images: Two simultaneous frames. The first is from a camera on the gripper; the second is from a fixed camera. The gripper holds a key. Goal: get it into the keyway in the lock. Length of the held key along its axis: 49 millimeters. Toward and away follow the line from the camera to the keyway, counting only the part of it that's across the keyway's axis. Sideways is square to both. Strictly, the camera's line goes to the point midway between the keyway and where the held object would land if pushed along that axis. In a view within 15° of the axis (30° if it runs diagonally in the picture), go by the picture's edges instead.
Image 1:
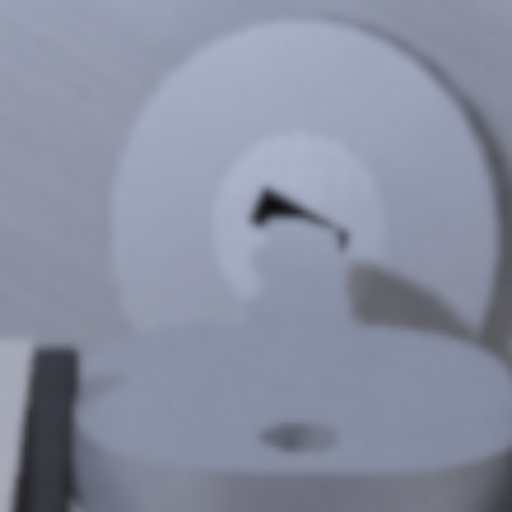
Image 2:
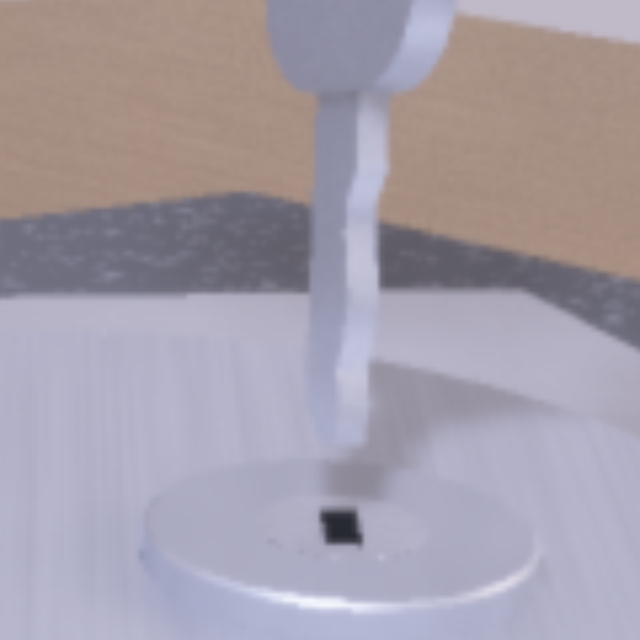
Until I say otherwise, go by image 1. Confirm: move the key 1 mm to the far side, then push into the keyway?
No. Swing the key's tail end 13° toward the top of the picture and 11° to the far side, pivoting on its tip. Twist it 24° clockwise, as seen from its tail end. Then make that move, and slide it straight in.
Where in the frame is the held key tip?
(285, 237)
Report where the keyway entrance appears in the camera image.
(298, 227)
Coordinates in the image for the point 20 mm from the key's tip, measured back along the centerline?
(291, 324)
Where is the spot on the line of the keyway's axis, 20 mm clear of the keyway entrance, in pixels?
(220, 264)
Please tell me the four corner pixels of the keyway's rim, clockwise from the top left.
(264, 184), (350, 234), (333, 271), (247, 221)
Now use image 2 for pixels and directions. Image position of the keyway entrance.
(341, 527)
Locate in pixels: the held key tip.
(341, 445)
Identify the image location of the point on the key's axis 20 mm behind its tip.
(351, 174)
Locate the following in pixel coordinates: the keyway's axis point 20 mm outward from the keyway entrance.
(359, 269)
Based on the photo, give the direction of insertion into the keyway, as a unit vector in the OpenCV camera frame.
[-0.04, 0.96, 0.29]
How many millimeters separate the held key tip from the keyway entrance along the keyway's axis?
6 mm
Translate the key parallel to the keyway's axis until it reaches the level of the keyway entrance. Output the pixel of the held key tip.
(335, 524)
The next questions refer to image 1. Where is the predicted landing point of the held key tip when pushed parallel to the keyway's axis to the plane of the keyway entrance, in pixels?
(307, 226)
